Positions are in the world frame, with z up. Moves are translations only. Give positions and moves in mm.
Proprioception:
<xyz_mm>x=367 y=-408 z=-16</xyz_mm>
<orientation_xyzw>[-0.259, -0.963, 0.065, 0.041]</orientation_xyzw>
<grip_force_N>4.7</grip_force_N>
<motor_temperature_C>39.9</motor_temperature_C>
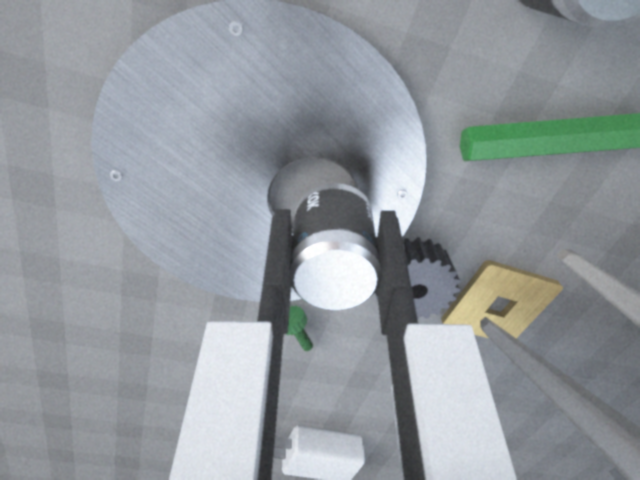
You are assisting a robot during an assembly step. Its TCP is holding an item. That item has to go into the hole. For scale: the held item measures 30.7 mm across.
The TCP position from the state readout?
x=367 y=-408 z=-16
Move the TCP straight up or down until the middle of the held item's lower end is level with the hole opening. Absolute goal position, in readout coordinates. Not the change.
x=367 y=-408 z=-17
